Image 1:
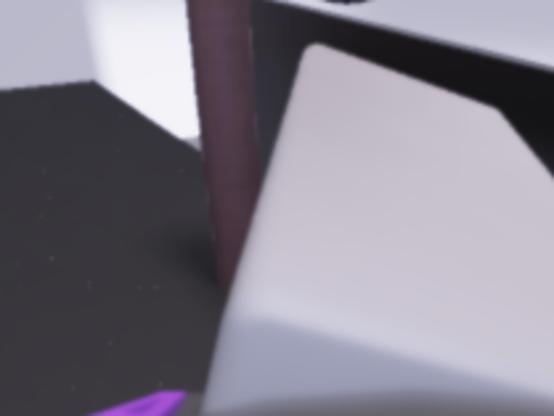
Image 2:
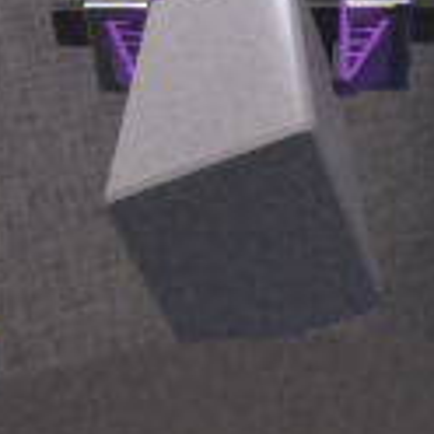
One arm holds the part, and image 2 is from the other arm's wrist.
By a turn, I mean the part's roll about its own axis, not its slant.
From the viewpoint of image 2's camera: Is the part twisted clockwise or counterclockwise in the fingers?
counterclockwise
